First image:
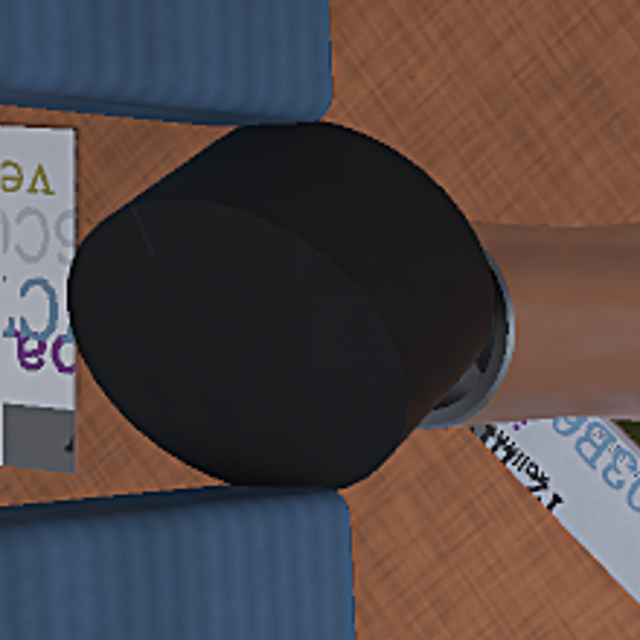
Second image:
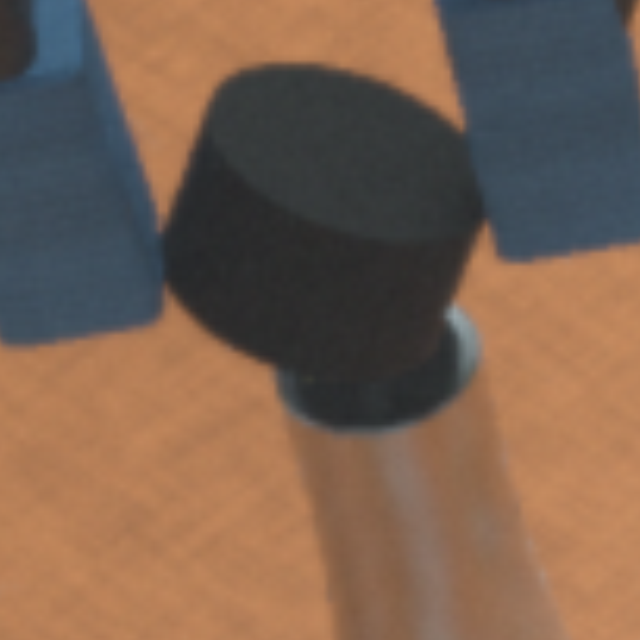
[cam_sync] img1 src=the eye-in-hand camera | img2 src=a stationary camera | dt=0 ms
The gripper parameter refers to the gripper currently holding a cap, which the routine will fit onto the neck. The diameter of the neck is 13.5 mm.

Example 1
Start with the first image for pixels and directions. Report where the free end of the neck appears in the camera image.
(419, 324)

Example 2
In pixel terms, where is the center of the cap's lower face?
(343, 261)

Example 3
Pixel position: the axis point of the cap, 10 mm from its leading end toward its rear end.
(251, 343)

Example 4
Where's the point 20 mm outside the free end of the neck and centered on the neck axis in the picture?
(164, 327)

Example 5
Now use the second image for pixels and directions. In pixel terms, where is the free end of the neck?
(376, 358)

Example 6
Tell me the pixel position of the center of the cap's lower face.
(298, 292)

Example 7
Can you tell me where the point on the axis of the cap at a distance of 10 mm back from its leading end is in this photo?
(345, 167)

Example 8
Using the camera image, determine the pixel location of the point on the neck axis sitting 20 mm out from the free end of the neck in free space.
(317, 128)

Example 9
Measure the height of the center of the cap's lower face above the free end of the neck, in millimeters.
6.7

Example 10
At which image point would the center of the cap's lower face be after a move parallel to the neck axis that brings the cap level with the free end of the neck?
(318, 367)

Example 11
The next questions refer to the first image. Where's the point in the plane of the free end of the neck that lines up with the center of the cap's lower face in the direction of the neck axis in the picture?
(418, 264)

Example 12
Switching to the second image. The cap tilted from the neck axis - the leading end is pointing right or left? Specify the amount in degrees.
29° left

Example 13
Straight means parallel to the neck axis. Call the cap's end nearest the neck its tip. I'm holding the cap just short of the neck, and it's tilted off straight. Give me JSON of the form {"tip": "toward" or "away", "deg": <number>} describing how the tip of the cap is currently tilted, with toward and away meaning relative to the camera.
{"tip": "toward", "deg": 4}

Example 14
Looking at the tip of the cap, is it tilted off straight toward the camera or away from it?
Toward

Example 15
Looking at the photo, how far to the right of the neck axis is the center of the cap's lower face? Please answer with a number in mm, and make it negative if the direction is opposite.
-3.8

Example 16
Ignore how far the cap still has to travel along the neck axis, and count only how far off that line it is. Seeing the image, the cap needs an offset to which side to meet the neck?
The right
